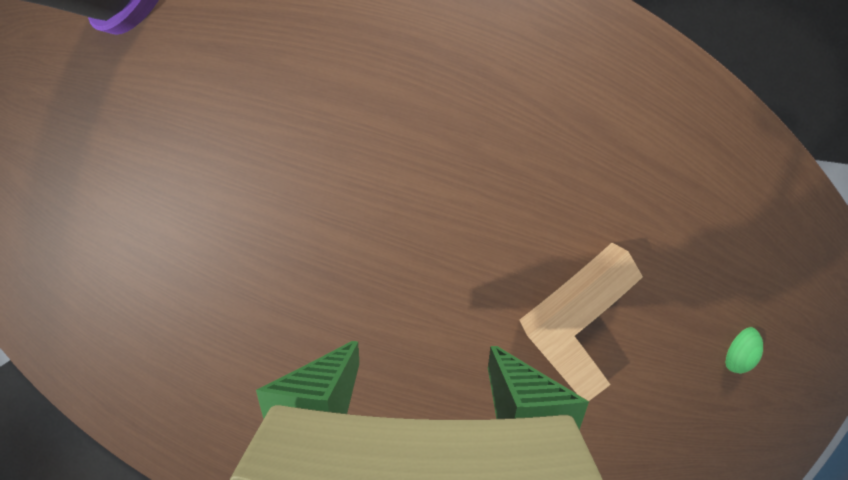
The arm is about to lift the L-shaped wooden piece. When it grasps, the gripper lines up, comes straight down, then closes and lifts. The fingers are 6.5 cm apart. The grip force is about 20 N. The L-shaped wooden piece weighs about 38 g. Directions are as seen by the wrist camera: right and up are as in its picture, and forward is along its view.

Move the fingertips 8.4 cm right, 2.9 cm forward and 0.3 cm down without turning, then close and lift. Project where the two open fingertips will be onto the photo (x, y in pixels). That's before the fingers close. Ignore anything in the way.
(511, 340) and (607, 336)

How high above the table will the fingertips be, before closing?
2.4 cm

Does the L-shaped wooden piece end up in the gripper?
No
